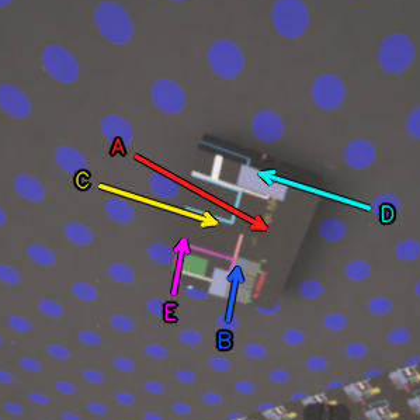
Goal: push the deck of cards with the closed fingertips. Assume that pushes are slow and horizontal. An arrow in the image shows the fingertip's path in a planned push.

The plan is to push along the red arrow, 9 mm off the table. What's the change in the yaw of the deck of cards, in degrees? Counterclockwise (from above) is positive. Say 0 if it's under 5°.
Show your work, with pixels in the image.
The push goes from (136, 156) to (264, 227).
In the image, it goes mostly right.
The center of mass is at (243, 232).
The push's line passes above the center of mass.
Pushing right, above the center of mass, turns it clockwise.
Answer: -30
